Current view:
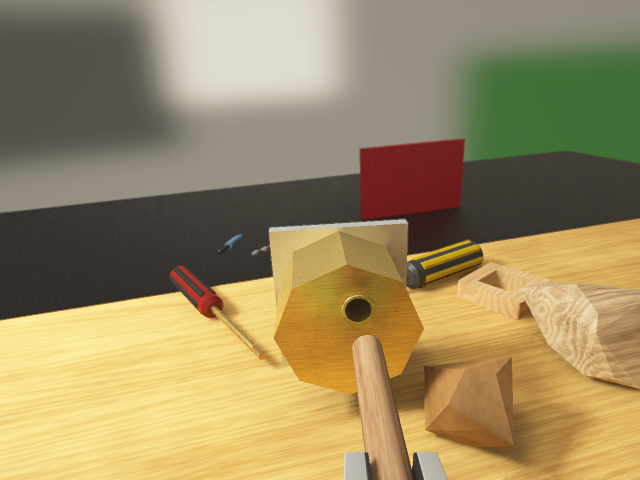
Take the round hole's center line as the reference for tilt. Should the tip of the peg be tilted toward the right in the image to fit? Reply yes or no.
no

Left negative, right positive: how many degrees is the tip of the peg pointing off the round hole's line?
2°

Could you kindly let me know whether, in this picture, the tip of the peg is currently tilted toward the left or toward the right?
The tip is tilted toward the right.

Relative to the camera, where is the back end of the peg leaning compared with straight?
Toward the camera

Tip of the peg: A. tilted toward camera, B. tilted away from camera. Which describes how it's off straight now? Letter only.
B

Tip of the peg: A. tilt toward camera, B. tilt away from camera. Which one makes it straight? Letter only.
A

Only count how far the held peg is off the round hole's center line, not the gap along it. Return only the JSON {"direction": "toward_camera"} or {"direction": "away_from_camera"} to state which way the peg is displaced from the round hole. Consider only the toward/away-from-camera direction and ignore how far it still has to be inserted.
{"direction": "away_from_camera"}
